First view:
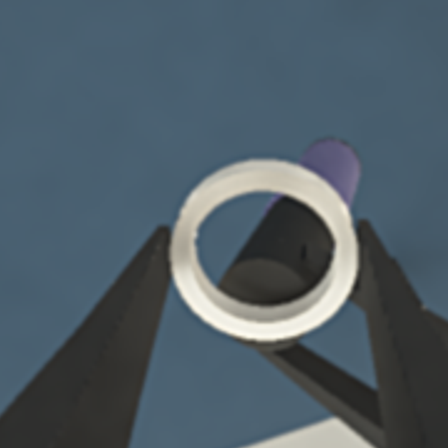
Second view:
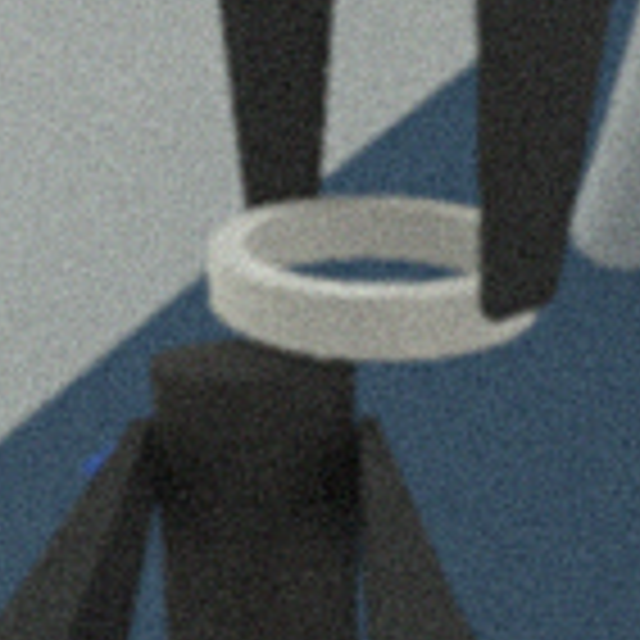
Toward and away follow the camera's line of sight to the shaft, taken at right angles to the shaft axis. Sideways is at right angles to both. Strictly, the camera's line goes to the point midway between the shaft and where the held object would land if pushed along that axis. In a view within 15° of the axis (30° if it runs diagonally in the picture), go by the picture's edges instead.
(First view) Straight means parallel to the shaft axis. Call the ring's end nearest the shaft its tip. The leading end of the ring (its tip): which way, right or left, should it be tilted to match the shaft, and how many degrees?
Right, 11°
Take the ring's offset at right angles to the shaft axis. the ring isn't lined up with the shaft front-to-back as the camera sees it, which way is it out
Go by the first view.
forward, toward the camera
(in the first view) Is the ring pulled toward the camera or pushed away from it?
pulled
